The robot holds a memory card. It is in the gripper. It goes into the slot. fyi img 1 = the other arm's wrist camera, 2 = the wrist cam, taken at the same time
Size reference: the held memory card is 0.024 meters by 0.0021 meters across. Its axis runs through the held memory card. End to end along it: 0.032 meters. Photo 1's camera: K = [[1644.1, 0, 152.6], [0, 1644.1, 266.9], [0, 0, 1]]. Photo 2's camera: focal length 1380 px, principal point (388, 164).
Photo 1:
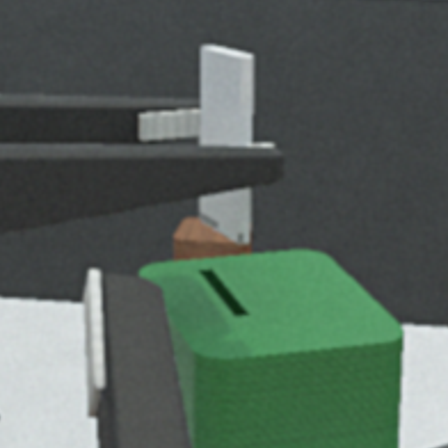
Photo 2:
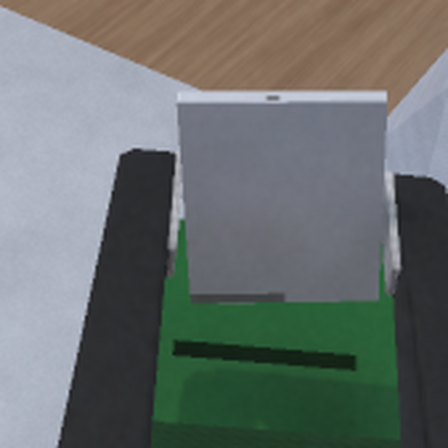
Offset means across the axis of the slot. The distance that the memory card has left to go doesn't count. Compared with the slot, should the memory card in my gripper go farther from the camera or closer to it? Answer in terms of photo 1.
It should go farther from the camera.
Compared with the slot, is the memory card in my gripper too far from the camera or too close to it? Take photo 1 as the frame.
It's too close to the camera.
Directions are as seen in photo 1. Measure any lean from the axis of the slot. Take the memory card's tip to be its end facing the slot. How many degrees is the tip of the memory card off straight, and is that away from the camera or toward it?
8°, toward the camera
